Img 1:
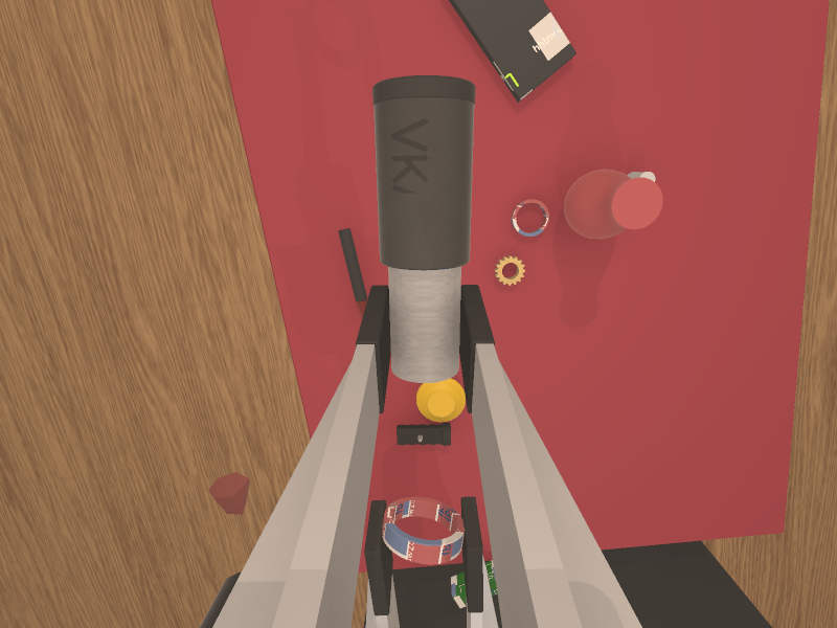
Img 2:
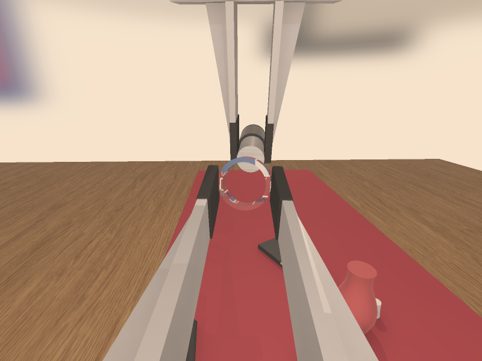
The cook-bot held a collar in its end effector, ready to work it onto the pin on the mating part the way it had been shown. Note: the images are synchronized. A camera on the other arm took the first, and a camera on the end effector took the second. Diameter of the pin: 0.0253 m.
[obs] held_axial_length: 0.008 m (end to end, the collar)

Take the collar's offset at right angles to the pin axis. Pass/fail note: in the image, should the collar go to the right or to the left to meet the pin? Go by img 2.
To the right
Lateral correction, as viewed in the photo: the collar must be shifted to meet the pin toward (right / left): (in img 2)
Right
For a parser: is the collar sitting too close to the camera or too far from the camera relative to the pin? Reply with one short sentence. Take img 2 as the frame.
It is too close to the camera.
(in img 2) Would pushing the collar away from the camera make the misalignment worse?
No
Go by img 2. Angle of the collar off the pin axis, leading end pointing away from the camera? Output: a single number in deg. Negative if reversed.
12.5
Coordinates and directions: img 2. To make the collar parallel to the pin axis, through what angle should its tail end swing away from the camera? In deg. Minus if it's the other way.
12.5
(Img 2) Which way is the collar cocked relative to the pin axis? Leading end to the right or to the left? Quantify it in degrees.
9.9° right
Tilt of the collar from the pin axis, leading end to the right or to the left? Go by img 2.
right
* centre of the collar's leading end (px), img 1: (424,518)
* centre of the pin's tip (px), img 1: (425,367)
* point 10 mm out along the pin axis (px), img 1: (425,391)
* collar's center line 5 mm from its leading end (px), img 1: (423,529)
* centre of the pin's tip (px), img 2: (250,159)
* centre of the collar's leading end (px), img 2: (246,182)
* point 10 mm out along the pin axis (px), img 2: (250,162)
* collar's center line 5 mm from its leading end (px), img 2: (244,183)
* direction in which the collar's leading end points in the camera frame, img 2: [0.22, -0.16, 0.96]
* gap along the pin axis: 65.8 mm
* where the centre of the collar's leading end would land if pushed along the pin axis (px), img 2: (250,153)
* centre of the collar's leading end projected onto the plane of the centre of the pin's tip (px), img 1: (423,374)
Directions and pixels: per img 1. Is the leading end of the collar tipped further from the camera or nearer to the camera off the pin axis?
further
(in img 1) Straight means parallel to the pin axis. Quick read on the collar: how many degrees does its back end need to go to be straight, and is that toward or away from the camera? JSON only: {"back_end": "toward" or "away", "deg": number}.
{"back_end": "away", "deg": 13.3}
